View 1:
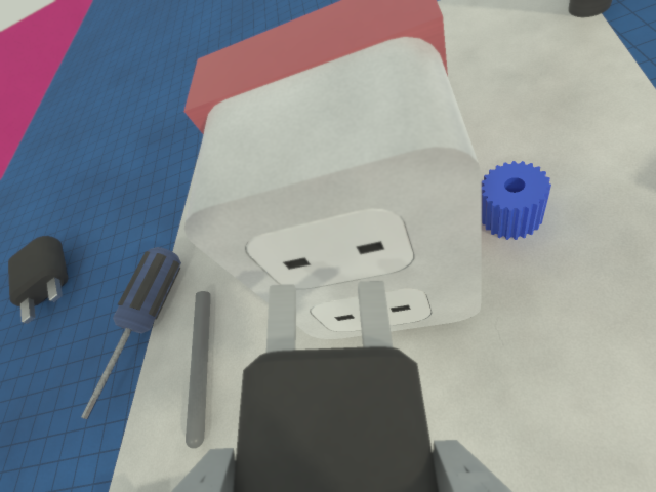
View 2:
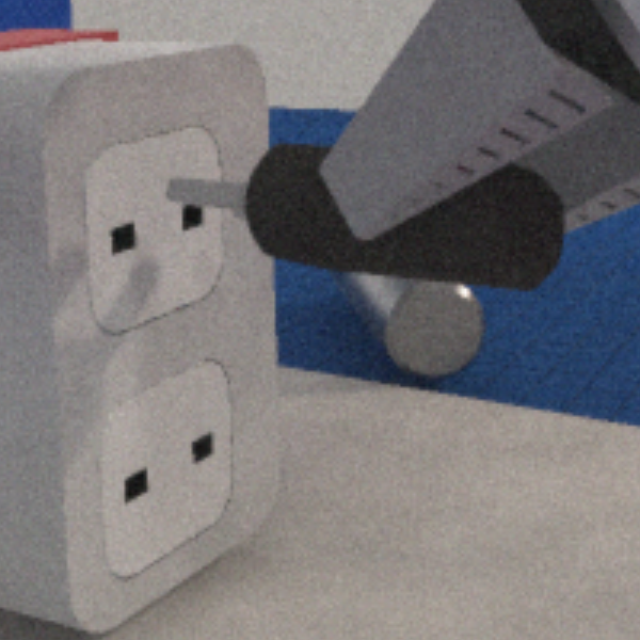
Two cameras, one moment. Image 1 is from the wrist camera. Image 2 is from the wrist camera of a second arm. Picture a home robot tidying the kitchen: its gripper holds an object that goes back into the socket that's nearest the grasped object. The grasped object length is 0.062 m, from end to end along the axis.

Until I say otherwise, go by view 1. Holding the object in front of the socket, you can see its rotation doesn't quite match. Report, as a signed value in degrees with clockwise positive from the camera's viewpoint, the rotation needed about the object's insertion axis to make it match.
-19 degrees
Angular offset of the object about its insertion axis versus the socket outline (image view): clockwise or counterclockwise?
clockwise
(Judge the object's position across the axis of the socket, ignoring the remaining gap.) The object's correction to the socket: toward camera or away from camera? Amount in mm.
Away from camera, 6 mm.
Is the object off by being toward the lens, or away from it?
Toward the lens, 6 mm.
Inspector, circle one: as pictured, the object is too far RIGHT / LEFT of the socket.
Left
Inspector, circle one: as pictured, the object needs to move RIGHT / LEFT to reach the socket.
Right
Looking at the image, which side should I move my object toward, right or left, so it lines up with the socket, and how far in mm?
Right, 2 mm
